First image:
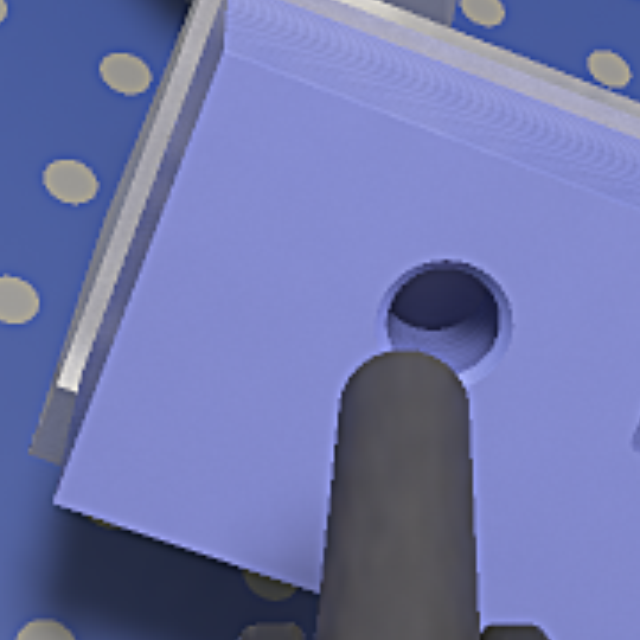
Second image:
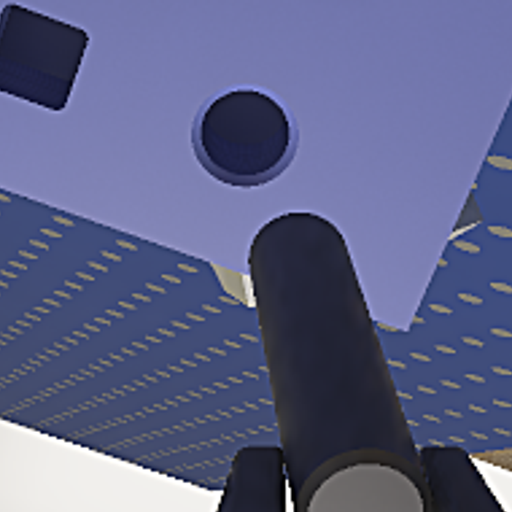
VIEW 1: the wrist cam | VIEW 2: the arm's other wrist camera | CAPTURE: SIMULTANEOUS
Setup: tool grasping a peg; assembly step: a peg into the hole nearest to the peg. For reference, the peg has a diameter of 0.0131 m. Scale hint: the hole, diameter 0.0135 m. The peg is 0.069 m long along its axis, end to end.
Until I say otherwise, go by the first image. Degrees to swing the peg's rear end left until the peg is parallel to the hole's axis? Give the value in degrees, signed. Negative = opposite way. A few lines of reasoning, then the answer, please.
Tip at (404, 407)
30 mm back along its center line: (400, 530)
If it were straight, that would be at (424, 531)
The difference has a component of 22.8 px left
At about 11.39 px/mm, that's 22.8 / 11.39 = 2.0 mm
Its rear end leans asin(2.0 / 30) = 4° that way, so its tip points right
So: -4
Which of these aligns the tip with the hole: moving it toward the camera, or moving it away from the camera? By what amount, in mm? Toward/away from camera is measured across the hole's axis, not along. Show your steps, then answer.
The first image: tip at (404, 407), hole at (444, 326)
The second image: tip at (297, 256), hole at (245, 135)
Let g be the gap along the axis, d the offset away from the first image's camera, and s the offset to the right in the first image
s ≈ -5.9 mm
In the first image it looks 7.0 mm out along the axis: 0.34 g + 0.94 d + 0.03 s = 7.0
In the second image it looks 15.6 mm out along the axis: 0.28 g - 0.93 d + 0.22 s = 15.6
Solving: g = 38.9 mm, d = -6.4 mm
So: away, 6.4 mm
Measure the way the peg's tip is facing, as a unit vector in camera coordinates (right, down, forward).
[0.02, -0.37, 0.93]
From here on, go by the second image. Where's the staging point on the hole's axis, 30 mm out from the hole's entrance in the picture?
(244, 198)
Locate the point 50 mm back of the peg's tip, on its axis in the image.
(341, 425)
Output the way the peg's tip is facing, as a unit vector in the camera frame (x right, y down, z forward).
[-0.12, -0.37, 0.92]
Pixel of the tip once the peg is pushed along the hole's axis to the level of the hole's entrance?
(291, 167)
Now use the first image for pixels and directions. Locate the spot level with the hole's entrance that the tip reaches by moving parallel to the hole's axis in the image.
(385, 285)
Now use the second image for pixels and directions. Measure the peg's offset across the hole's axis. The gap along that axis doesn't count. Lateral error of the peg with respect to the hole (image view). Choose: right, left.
Right
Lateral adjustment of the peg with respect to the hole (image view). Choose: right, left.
Left
